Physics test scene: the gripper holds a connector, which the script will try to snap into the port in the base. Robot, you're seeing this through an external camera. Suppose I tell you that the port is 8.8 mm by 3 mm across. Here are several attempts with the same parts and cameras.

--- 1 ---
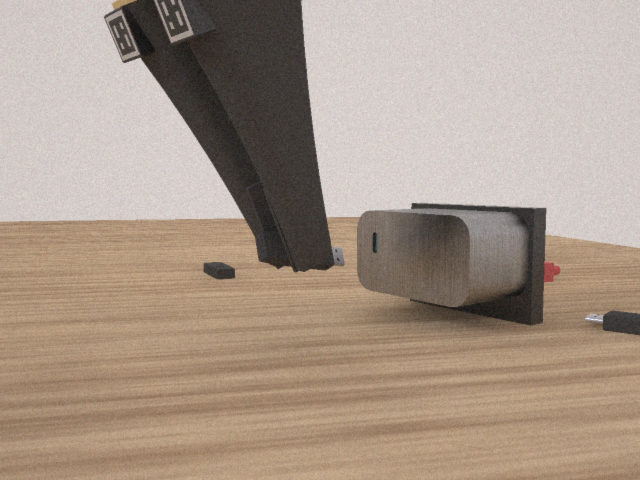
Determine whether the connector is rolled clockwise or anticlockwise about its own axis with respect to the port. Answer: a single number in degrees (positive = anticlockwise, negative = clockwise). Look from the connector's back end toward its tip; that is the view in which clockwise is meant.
30

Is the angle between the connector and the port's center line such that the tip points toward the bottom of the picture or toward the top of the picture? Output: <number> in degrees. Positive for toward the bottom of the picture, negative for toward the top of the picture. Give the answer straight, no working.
10

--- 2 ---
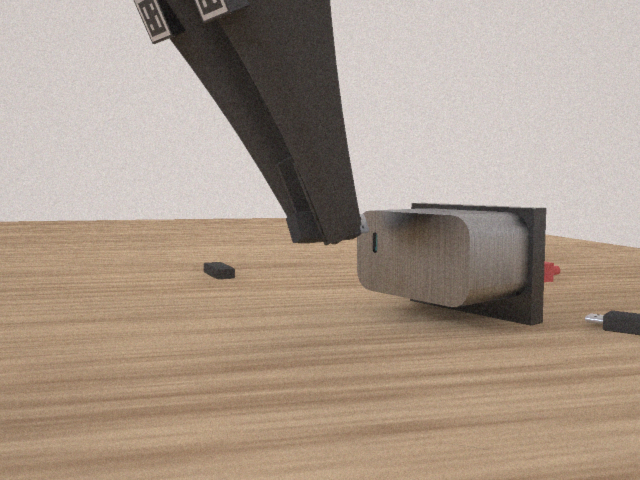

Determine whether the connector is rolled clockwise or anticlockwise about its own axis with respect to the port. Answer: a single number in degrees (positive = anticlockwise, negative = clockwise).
25

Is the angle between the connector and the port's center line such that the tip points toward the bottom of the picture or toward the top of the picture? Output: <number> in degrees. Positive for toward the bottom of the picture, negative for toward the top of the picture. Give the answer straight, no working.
-1

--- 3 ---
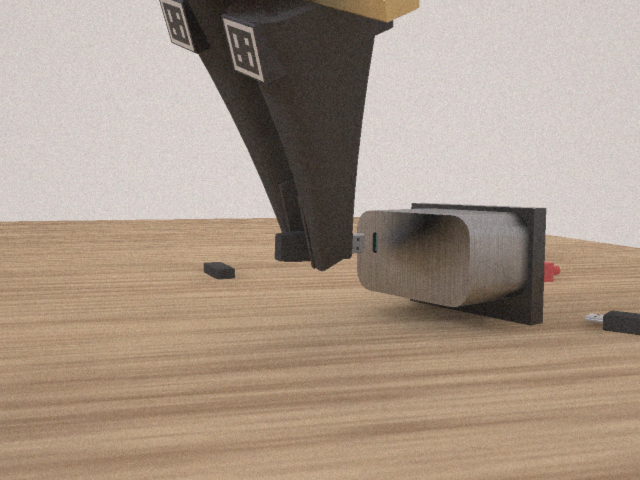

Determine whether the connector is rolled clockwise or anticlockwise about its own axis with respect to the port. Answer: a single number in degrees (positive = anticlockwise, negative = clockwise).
-4

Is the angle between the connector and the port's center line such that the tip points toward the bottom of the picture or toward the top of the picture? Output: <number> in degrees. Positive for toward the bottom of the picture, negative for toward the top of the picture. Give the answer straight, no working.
1
